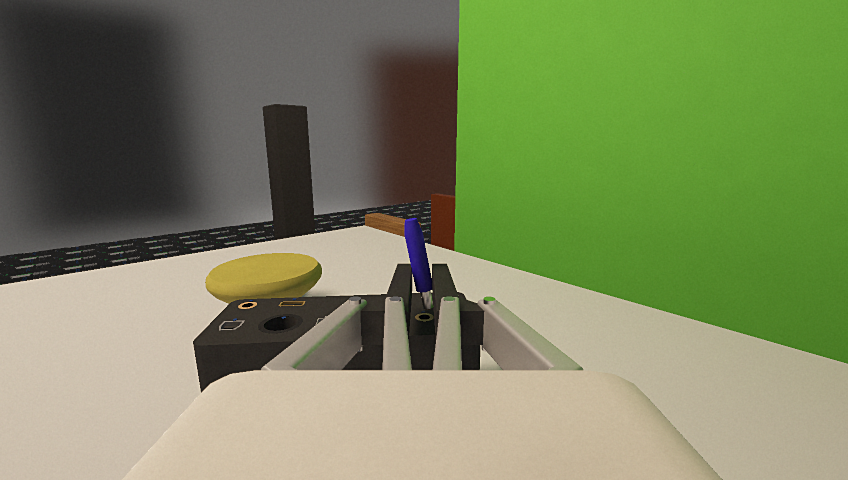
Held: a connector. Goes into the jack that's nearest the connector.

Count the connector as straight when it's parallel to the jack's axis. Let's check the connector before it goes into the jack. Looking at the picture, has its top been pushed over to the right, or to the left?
Left
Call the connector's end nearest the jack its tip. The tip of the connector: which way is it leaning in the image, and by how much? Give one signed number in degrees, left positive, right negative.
-11°
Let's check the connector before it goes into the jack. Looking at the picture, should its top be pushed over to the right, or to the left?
Right
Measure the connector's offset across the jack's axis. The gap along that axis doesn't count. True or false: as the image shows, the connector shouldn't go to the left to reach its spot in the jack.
False
